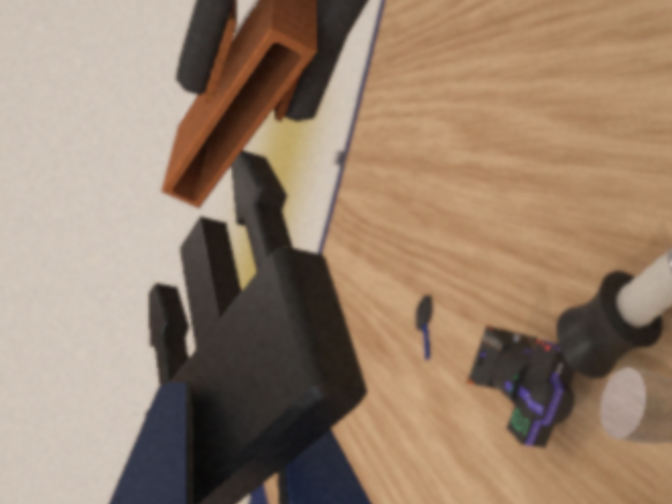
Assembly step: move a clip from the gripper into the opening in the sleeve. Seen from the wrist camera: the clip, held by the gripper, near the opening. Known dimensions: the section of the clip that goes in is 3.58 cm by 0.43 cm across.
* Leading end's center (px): (202, 232)
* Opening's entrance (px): (230, 129)
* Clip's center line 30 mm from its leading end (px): (237, 416)
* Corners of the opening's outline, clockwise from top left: (274, 40), (303, 55), (195, 203), (170, 191)
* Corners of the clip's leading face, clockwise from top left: (241, 149), (269, 157), (170, 299), (146, 295)
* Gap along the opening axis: 20.6 mm
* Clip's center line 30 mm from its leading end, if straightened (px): (170, 413)
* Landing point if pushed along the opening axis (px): (218, 144)
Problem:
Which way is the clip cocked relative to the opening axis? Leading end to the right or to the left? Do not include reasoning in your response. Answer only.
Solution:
Left
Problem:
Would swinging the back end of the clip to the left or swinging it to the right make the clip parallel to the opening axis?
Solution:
Left
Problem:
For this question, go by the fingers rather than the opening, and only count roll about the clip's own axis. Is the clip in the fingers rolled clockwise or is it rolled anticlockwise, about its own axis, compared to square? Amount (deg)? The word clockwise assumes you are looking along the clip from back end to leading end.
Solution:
Clockwise, 26.3 degrees
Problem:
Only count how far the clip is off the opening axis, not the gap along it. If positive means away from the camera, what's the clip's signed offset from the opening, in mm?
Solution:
+3.6 mm
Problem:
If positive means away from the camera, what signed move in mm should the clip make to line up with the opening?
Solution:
-3.6 mm
